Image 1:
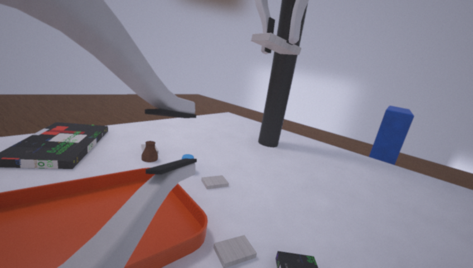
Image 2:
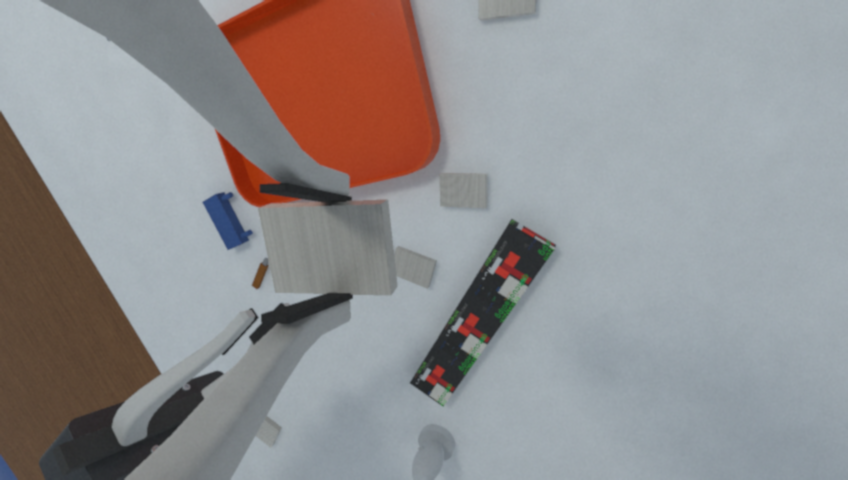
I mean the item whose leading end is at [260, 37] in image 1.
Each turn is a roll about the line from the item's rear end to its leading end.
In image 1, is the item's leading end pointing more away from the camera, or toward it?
Toward

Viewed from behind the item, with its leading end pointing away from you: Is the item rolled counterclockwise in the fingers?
Yes

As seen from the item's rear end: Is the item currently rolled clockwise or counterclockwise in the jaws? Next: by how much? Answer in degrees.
Counterclockwise, 16 deg
